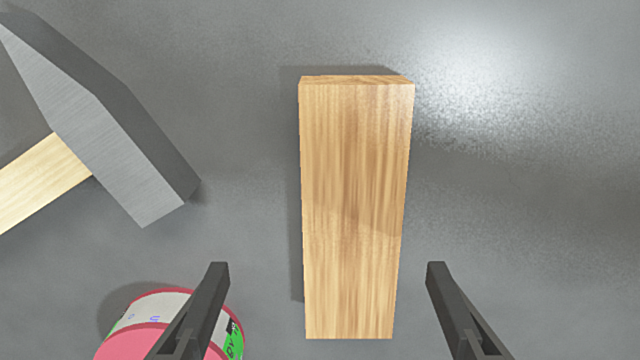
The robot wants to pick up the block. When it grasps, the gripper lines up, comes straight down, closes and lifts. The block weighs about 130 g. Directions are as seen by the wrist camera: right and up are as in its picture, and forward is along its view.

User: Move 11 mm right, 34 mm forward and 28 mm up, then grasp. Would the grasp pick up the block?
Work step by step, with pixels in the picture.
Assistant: Open fingertips: (266, 204) and (428, 204)
Their height above the table: 16 mm
Way in: clear.
The fingers overlap it by 12 mm from their tips.
Width at the pads: 49 mm
Once gripped, the pads press on it head-on.
Weight: about 130 g
Center of mass: (350, 217), 9 mm horizontally from the middle of where it's gripped
The pads can hold that.
Answer: Yes

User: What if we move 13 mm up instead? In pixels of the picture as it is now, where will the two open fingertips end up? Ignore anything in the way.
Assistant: (229, 243) and (425, 243)

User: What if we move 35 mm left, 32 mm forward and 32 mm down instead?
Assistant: (177, 319) and (341, 319)

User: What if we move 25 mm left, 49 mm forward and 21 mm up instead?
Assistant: (206, 214) and (357, 214)
